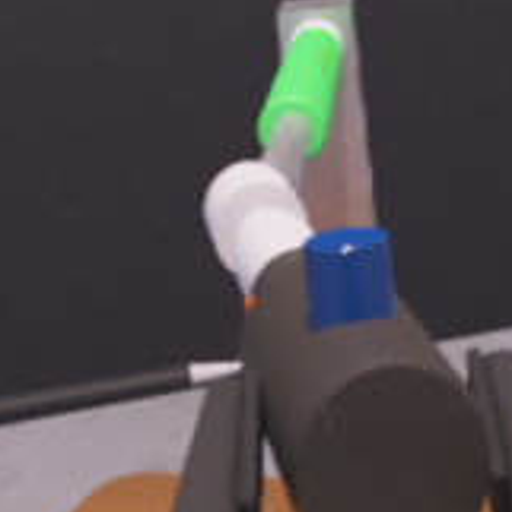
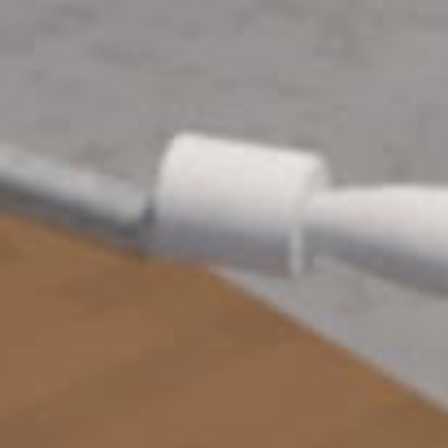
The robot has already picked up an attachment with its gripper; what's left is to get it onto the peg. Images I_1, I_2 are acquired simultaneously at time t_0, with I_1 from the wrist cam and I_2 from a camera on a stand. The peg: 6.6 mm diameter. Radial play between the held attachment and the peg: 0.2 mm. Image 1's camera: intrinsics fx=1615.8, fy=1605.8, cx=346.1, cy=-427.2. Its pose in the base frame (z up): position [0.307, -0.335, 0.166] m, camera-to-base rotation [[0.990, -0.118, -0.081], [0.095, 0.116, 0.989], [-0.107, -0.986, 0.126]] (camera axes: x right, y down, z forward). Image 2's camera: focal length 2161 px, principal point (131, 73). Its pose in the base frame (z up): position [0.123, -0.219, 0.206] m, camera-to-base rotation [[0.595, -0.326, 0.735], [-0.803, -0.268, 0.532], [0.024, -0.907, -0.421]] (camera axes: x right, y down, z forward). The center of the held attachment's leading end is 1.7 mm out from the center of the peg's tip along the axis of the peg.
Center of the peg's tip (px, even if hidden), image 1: (260, 240)
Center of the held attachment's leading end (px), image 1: (249, 207)
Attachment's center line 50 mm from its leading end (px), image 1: (308, 314)
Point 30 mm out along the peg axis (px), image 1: (238, 317)
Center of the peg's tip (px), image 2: (160, 231)
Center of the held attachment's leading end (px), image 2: (171, 195)
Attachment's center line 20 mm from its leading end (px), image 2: (384, 232)
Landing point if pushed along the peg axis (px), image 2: (156, 190)
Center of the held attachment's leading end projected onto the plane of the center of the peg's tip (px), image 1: (250, 204)

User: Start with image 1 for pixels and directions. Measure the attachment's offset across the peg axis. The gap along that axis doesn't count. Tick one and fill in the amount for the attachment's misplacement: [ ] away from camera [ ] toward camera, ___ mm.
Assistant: Toward camera, 4 mm

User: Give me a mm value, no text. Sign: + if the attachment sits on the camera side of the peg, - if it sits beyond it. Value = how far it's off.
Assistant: 4

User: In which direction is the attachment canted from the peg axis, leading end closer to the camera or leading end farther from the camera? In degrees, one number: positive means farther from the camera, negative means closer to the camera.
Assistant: 6

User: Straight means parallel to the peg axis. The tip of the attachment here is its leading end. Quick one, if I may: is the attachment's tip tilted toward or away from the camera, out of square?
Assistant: Away

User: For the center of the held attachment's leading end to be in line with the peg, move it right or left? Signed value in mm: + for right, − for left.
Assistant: 3

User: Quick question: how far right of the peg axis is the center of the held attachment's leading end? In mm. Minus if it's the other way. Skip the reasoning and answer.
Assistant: -3

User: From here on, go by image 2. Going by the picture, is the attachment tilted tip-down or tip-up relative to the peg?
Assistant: tip-down
